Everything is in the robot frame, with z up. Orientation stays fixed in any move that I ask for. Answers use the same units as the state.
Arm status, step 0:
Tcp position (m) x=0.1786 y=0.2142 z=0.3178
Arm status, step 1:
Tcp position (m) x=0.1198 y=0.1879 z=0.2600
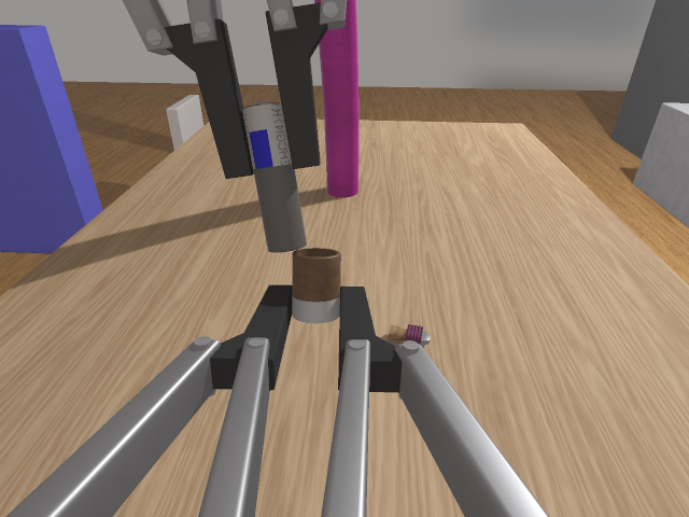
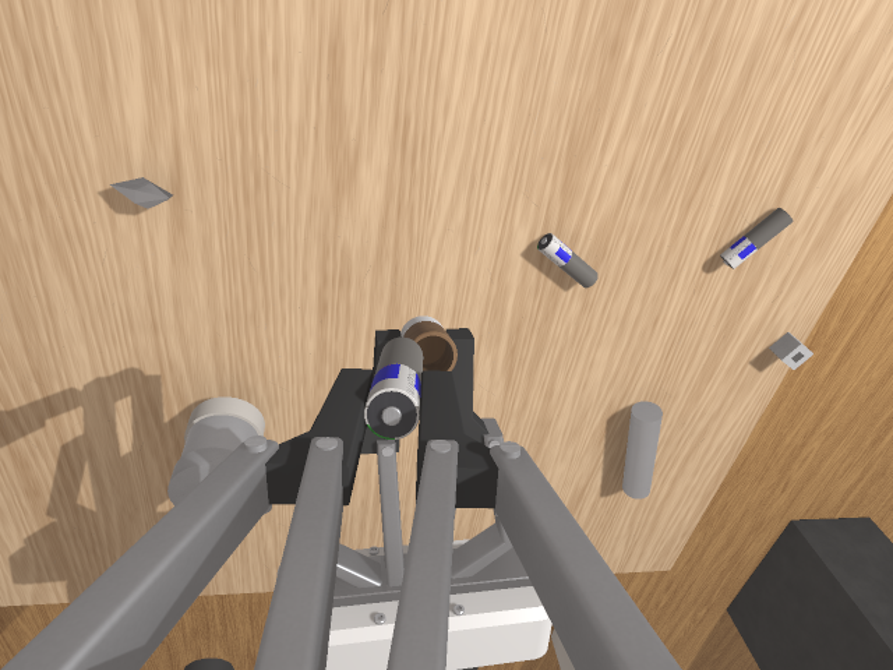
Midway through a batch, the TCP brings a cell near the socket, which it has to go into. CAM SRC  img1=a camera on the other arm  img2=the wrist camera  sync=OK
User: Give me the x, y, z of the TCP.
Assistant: x=0.1198 y=0.1879 z=0.2600

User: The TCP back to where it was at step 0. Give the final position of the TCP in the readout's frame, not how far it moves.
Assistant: x=0.1786 y=0.2142 z=0.3178
